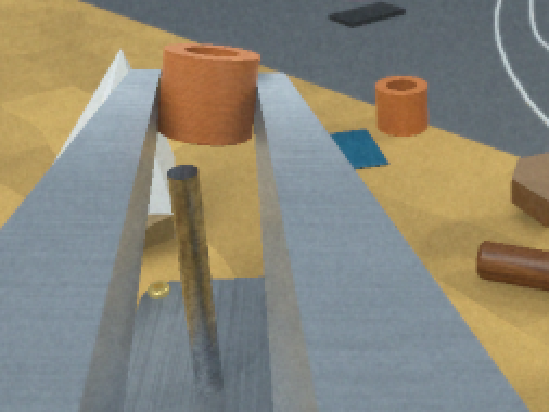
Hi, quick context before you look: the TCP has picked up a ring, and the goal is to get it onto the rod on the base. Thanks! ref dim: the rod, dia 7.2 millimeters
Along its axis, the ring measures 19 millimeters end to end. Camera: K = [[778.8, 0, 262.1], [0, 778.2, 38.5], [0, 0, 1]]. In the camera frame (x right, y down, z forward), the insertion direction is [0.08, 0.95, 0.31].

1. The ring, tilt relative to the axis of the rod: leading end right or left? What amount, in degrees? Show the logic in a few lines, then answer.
Leading end at (204, 133)
10 mm back along its center line: (208, 89)
If it were straight, that would be at (199, 92)
The difference has a component of 9.0 px right
At about 4.48 px/mm, that's 9.0 / 4.48 = 2.0 mm
Its tail end leans asin(2.0 / 10) = 12° that way, so its leading end points left
Answer: Left, 12 deg

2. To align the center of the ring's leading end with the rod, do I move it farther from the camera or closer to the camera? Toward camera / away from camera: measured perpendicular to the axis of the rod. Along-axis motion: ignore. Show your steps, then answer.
Leading end at (204, 133), rod at (182, 172)
Gap along the axis ≈ 6.8 mm
Pushed straight on, it lands at (207, 160)
Its miss has a component of 8.6 px farther from the camera
Scale that way ≈ 2.02 px/mm
Offset = 8.6 / 2.02 = 4.3 mm
Answer: Closer

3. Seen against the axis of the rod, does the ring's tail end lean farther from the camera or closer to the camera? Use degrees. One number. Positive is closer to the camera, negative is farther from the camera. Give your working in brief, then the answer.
If it were straight, the ring would be seen about 65° from end-on
It's seen about 76° from end-on
Its tail end leans 76 - 65 = 11° farther from the camera, so its leading end points closer to the camera
Answer: -11

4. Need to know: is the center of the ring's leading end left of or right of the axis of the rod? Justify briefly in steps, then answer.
Leading end at (204, 133), rod at (182, 172)
Gap along the axis ≈ 6.8 mm
Pushed straight on, it lands at (207, 160)
Its miss has a component of 25.7 px right
Scale that way ≈ 4.44 px/mm
Offset = 25.7 / 4.44 = 5.8 mm
Answer: Right
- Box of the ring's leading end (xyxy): [156, 121, 251, 146]
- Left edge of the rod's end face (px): (166, 174)
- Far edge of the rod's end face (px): (182, 164)
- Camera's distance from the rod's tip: 17.7 cm
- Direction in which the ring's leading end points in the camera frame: [-0.10, 0.99, 0.12]
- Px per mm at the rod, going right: 4.5
